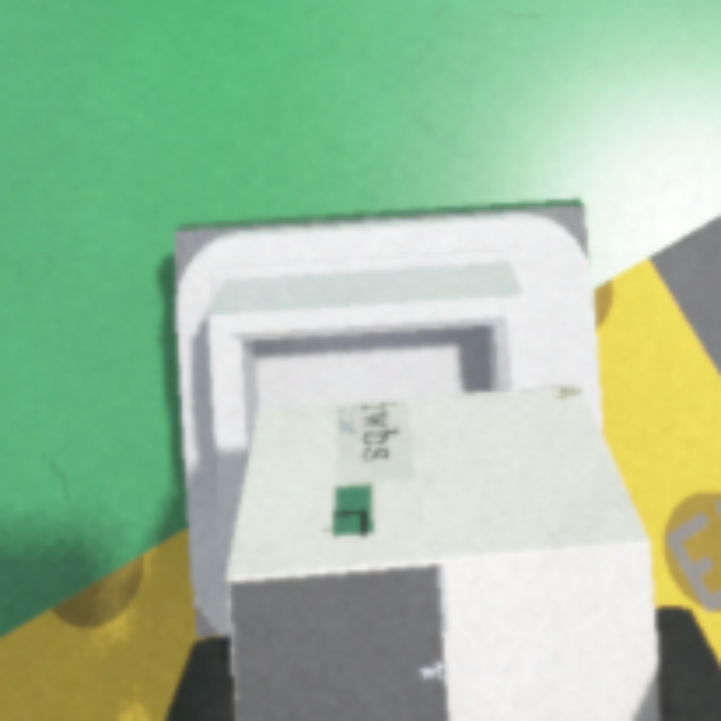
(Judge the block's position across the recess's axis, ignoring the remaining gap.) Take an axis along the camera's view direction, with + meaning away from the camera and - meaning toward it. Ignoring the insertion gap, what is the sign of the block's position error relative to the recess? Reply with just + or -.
-

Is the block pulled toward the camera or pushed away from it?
pulled

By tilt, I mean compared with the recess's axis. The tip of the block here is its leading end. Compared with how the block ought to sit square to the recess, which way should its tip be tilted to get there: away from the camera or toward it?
Away from the camera

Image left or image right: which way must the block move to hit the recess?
Image left

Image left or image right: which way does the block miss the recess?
Image right

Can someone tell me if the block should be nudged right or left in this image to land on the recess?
It should be nudged left.
